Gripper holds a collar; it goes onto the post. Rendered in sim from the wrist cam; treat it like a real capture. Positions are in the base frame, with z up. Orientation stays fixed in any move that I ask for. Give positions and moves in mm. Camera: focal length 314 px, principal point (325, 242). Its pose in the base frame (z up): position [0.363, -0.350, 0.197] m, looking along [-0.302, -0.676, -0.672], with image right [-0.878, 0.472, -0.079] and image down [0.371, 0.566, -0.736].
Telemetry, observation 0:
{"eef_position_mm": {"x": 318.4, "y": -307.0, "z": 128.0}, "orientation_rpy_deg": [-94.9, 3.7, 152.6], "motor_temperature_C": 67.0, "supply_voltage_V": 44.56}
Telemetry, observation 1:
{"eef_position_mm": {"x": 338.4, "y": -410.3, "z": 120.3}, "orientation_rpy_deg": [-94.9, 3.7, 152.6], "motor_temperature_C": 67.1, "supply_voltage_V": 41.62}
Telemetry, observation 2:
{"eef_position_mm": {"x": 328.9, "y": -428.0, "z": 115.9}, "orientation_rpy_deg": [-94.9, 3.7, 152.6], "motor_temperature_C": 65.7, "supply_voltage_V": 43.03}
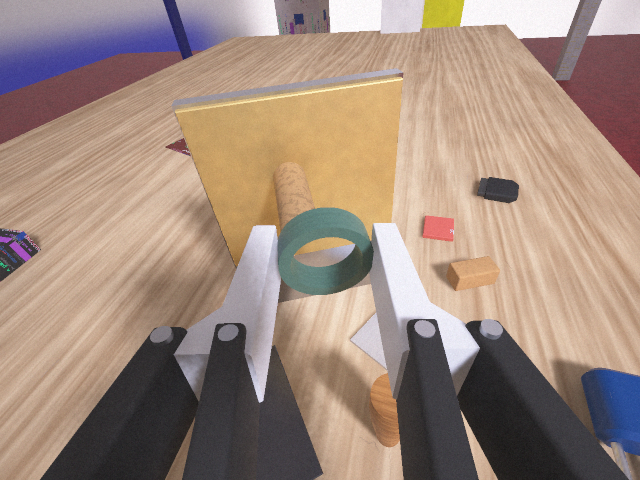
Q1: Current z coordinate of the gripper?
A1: 115.9 mm
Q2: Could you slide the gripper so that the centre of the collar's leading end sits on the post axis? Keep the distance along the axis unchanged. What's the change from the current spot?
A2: {"x": 6.7, "y": -2.1, "z": -7.0}
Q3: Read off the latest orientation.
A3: [-94.9, 3.7, 152.6]
